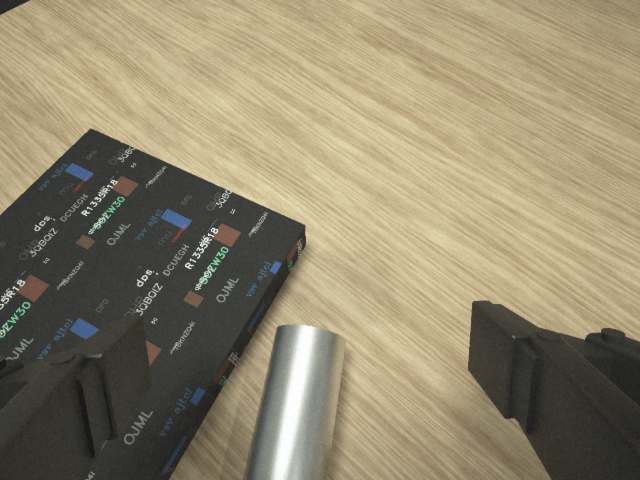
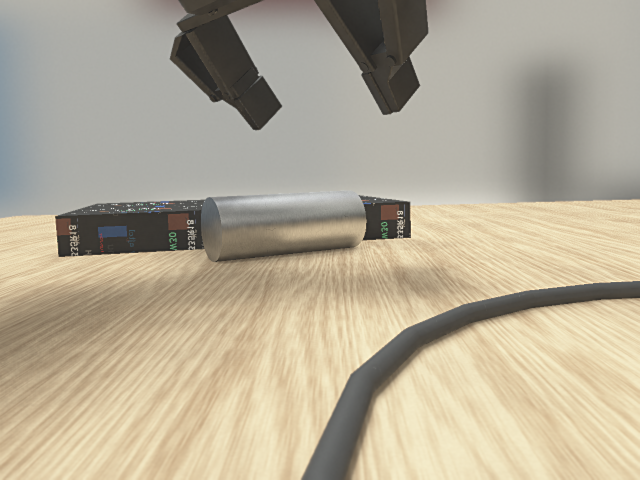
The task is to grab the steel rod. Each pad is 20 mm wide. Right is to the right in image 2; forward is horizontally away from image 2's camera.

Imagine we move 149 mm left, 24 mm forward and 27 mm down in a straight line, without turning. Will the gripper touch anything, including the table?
No.
